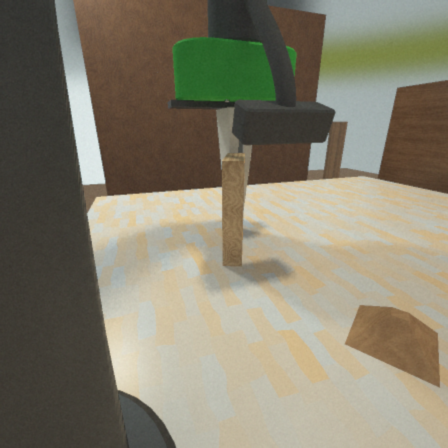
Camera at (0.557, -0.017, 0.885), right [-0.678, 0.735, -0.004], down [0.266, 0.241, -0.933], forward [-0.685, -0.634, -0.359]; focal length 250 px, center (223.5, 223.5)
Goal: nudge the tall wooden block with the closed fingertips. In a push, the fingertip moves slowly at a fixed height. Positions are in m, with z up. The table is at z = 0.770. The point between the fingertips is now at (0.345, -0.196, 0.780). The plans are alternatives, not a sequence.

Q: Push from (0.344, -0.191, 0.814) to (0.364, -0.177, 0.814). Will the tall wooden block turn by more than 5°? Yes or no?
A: No

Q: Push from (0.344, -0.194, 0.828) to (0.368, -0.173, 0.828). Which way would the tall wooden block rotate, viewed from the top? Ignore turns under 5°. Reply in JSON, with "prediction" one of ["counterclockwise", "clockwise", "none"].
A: {"prediction": "none"}
